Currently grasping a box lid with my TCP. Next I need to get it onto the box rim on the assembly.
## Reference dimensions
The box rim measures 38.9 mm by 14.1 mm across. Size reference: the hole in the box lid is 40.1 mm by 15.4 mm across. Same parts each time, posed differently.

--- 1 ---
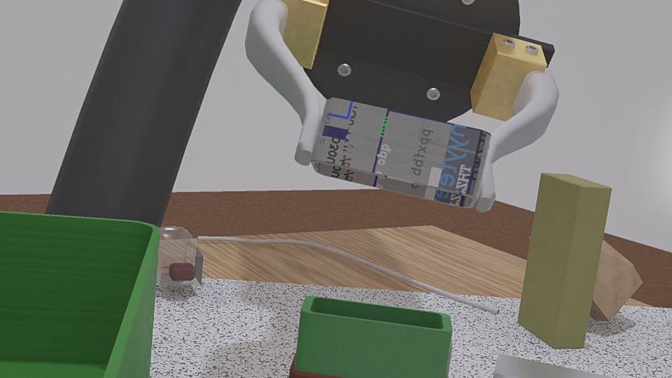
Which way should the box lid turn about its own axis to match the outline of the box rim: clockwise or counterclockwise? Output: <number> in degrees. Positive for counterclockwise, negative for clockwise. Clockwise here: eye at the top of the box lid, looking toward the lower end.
+3

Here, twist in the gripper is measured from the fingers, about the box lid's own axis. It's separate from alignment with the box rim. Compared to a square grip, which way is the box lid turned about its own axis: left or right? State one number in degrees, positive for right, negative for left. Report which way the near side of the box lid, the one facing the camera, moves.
-10

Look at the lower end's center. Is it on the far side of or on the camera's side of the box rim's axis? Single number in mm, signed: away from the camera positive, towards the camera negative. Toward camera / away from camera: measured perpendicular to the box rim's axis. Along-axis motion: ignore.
+0.1

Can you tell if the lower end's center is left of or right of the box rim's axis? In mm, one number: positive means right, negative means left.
-0.1
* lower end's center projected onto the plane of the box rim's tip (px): [376, 312]

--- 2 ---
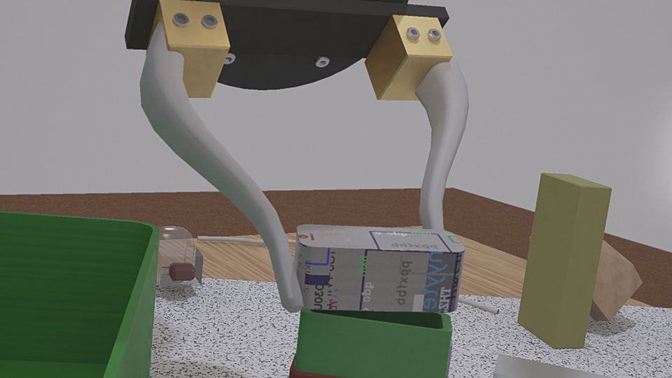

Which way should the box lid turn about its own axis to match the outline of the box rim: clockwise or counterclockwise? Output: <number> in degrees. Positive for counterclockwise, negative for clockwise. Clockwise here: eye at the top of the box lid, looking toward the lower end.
-12

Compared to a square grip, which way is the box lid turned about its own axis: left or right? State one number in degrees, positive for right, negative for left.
-19

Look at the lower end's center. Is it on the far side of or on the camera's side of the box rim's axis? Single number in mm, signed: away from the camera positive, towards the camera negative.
+2.4

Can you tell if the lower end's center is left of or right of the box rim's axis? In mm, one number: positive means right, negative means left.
-1.3
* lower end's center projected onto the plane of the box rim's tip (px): [372, 309]

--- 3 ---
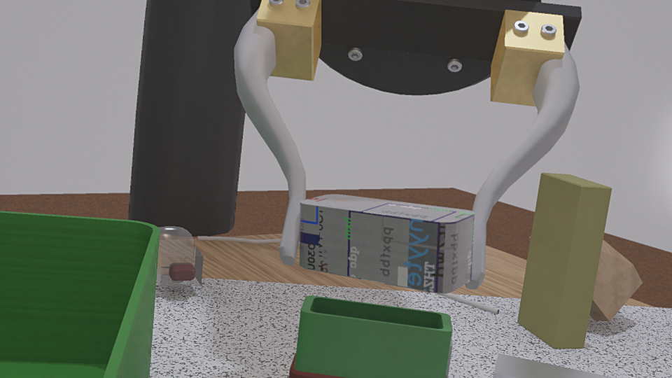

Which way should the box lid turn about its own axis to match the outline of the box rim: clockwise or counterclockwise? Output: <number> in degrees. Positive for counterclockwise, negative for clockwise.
+27

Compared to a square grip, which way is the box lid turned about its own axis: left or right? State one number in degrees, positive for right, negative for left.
-27

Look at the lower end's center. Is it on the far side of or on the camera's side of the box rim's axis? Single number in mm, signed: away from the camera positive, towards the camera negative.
-6.4

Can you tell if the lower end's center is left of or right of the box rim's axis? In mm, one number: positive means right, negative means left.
+0.3
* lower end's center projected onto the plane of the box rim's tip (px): [377, 321]
